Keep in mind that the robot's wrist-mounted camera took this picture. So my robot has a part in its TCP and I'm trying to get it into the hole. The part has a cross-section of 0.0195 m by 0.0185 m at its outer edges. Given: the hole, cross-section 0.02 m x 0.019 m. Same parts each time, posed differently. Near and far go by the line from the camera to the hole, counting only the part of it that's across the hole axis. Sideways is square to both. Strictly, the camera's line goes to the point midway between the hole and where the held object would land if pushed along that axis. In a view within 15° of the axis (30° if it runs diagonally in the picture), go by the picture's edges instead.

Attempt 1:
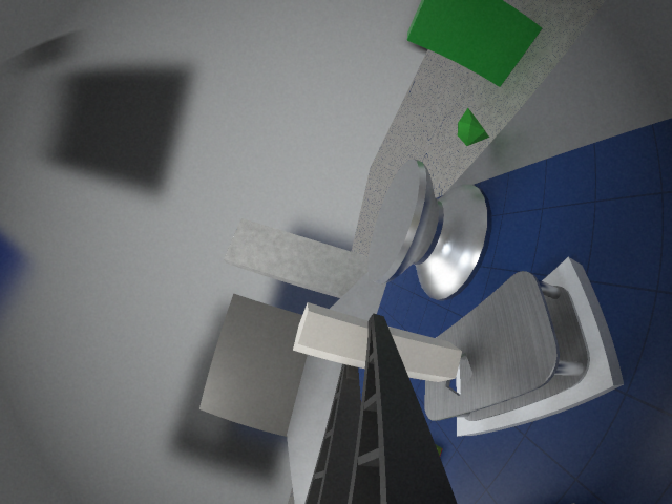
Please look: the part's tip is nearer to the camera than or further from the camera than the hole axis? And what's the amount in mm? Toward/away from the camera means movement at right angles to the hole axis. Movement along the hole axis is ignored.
further, 1.4 mm
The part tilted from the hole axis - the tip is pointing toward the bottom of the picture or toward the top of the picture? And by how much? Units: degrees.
down, 1 degree
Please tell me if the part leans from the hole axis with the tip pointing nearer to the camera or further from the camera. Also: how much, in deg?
further, 3 degrees
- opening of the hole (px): [458, 374]
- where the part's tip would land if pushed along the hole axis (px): [458, 364]

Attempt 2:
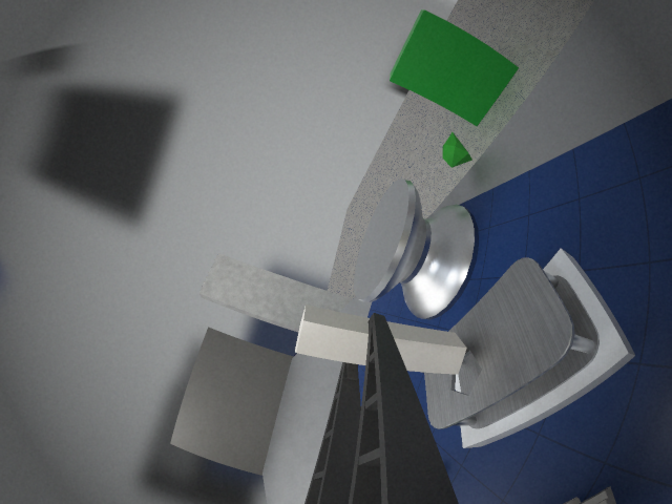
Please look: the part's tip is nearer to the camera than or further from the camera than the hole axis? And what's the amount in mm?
further, 6.2 mm
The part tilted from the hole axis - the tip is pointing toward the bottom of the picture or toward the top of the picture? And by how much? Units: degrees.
up, 4 degrees
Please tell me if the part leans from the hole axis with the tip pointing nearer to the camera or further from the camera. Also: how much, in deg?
nearer, 3 degrees
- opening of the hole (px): [464, 373]
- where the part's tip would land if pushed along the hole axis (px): [459, 356]

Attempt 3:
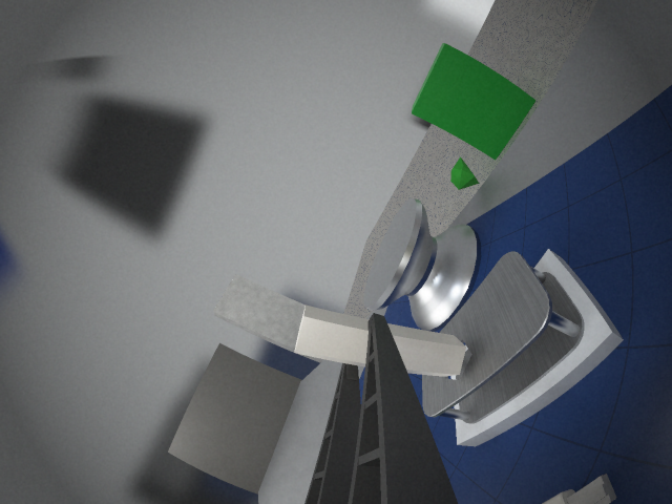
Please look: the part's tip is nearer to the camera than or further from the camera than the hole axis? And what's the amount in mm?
nearer, 2.0 mm
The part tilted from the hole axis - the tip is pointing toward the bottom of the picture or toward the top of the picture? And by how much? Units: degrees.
up, 9 degrees
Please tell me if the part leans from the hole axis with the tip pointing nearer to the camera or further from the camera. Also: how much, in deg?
further, 2 degrees
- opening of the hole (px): [456, 361]
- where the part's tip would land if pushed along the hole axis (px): [459, 359]

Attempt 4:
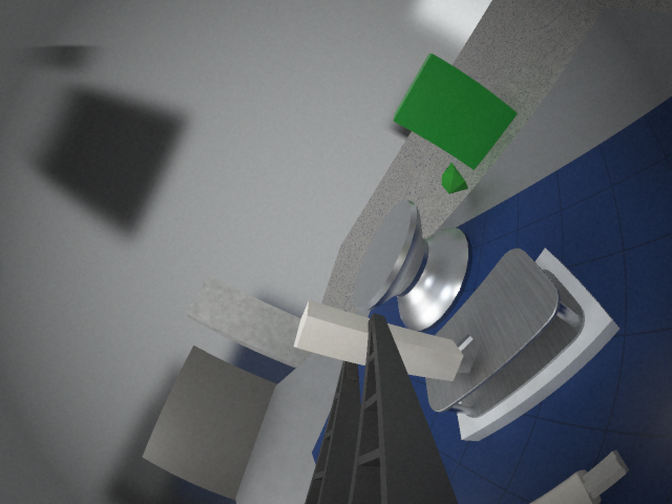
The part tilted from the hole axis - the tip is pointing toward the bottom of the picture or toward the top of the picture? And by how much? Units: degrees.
up, 6 degrees
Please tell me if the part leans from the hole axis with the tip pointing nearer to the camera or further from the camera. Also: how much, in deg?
0 degrees
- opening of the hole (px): [463, 355]
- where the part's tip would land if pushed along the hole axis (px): [459, 365]

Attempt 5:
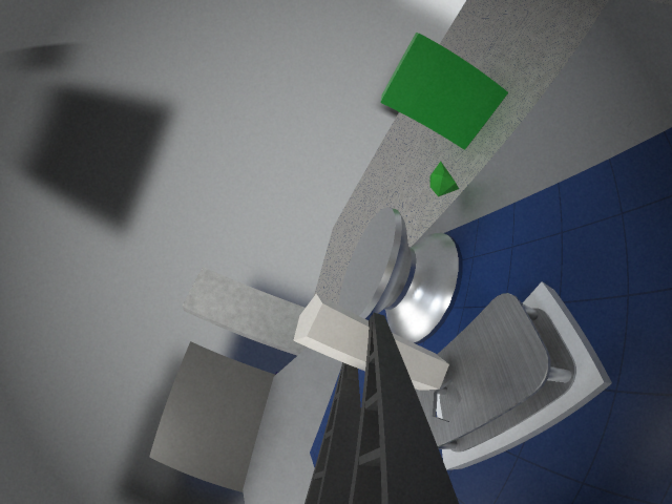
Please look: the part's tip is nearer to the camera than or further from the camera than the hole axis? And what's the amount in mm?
further, 8.8 mm
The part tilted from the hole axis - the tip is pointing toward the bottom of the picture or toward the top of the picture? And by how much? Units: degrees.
down, 6 degrees
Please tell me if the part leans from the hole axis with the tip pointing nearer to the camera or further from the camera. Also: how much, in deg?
further, 10 degrees
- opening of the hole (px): [445, 401]
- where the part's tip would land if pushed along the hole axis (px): [439, 374]

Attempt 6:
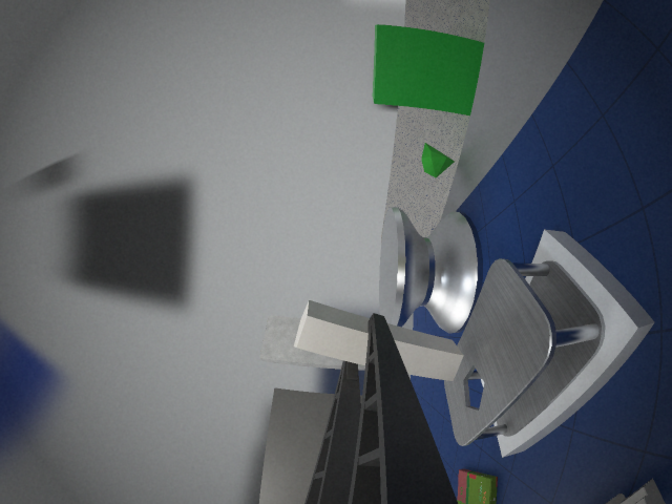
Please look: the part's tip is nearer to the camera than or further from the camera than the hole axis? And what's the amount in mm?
further, 9.3 mm
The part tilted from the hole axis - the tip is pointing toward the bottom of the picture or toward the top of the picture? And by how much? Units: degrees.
down, 10 degrees
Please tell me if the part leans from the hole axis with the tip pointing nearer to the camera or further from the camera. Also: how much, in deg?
further, 17 degrees
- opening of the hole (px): [472, 389]
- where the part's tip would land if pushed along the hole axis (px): [463, 361]

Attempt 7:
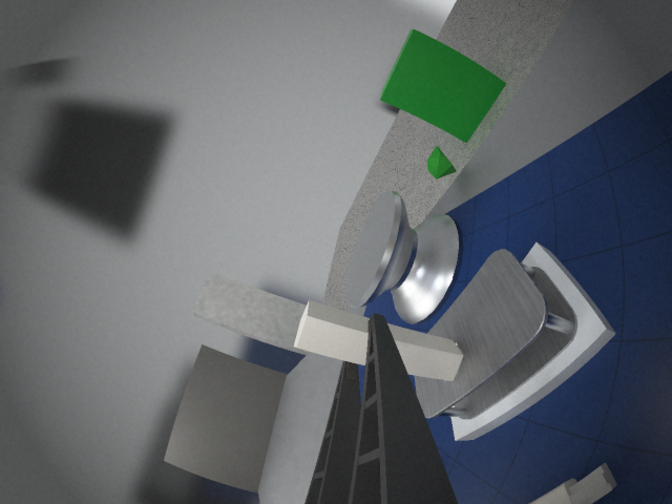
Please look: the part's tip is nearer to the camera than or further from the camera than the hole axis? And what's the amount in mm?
0.0 mm
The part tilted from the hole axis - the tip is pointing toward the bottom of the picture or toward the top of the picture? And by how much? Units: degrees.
0 degrees
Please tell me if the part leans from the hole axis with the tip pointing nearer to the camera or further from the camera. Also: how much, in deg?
0 degrees
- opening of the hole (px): [450, 362]
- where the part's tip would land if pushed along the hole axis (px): [450, 362]

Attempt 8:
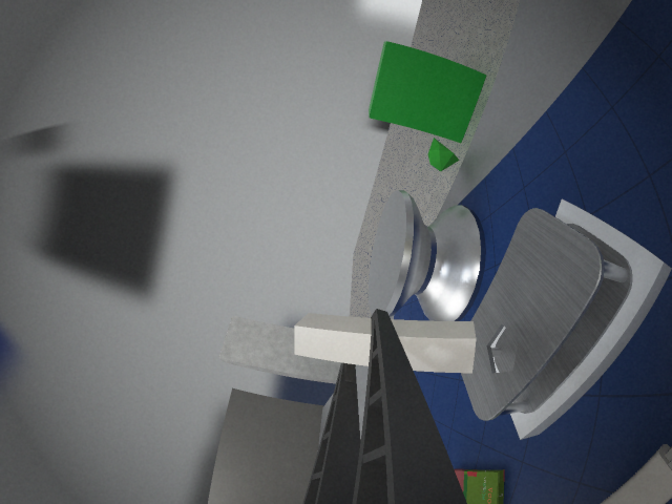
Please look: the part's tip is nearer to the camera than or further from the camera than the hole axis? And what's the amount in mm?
nearer, 0.1 mm
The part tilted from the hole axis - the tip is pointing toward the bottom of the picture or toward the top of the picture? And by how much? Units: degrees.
up, 1 degree
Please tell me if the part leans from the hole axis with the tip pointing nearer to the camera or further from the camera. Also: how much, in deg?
nearer, 28 degrees
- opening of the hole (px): [502, 350]
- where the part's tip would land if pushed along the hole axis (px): [502, 350]
